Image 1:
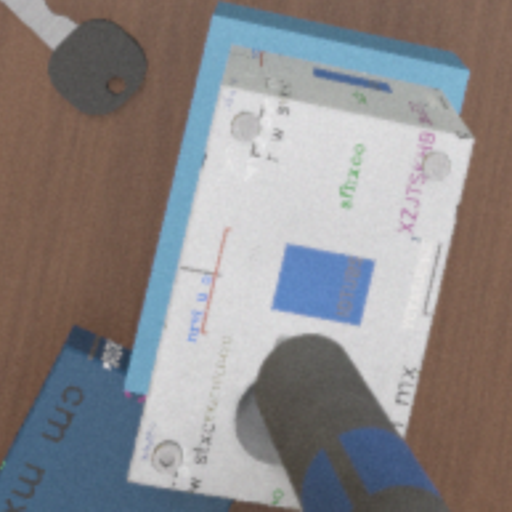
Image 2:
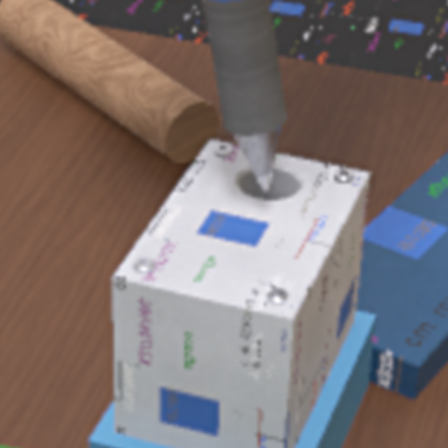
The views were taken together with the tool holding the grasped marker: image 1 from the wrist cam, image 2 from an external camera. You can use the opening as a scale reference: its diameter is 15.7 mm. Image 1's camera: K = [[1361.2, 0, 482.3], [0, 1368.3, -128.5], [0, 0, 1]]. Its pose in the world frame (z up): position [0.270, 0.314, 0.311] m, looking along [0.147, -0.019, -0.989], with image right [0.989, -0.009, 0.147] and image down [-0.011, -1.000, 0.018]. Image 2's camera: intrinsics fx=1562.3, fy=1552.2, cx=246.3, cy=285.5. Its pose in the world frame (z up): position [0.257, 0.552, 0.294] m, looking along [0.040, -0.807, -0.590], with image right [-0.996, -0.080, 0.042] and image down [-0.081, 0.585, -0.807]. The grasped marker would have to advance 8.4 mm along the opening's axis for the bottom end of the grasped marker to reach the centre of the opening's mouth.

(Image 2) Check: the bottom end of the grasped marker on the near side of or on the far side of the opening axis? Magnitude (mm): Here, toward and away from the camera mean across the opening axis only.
16.6 mm to the near side
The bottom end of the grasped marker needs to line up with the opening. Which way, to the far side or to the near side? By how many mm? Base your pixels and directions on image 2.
16.6 mm to the far side
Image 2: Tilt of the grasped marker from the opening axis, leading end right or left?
Right
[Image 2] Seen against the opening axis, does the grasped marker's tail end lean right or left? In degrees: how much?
11° left
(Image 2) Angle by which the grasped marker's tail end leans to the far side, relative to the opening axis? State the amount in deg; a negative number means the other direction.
1
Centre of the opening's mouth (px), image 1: [281, 420]
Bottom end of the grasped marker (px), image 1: [280, 339]
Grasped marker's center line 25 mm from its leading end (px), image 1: [313, 399]
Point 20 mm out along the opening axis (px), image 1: [281, 475]
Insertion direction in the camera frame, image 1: [-0.15, -0.02, 0.99]
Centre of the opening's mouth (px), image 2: [269, 181]
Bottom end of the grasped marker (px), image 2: [266, 188]
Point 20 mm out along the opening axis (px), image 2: [273, 112]
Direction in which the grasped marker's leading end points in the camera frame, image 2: [0.14, 0.81, 0.57]
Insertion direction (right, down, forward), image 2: [-0.04, 0.81, 0.59]
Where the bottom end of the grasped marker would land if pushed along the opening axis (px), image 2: [264, 217]
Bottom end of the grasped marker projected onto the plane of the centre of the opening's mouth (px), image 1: [280, 320]
